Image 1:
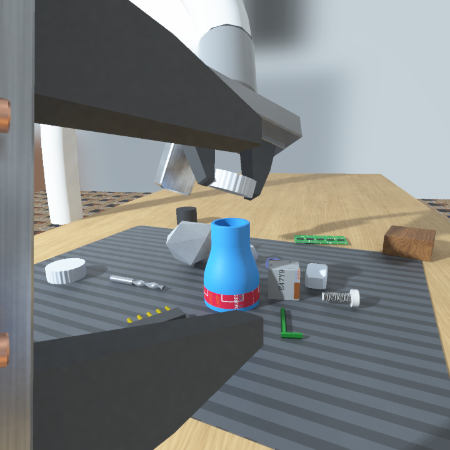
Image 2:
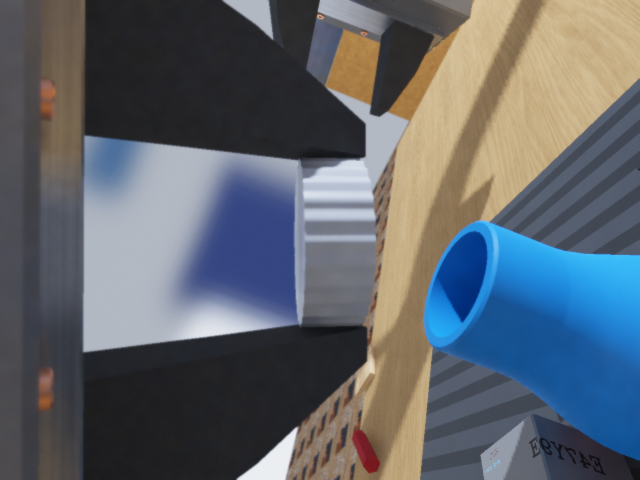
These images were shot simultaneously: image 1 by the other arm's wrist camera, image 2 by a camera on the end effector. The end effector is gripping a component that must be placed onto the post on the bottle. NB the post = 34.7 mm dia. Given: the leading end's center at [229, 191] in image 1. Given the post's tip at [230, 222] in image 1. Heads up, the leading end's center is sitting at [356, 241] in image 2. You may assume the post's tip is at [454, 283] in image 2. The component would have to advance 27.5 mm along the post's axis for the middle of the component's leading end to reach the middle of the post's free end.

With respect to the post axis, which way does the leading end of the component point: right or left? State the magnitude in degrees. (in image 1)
Left, 17 degrees
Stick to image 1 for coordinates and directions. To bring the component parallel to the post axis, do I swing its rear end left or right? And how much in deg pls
Left, 17 degrees
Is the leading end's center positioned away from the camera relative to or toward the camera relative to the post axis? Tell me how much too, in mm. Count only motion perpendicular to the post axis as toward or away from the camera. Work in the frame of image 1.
Toward, 0.6 mm
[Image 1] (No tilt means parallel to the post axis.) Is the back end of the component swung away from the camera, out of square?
Yes
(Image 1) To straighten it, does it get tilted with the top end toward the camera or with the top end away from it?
Top toward
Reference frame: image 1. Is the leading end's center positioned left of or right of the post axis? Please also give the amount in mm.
Left, 0.6 mm
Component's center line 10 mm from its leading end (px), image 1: [232, 180]
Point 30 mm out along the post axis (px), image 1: [229, 188]
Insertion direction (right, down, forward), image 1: [0.02, 0.97, 0.26]
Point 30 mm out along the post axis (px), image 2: [345, 241]
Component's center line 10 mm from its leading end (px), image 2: [316, 242]
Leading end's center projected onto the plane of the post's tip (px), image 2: [455, 279]
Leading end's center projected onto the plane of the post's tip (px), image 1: [229, 222]
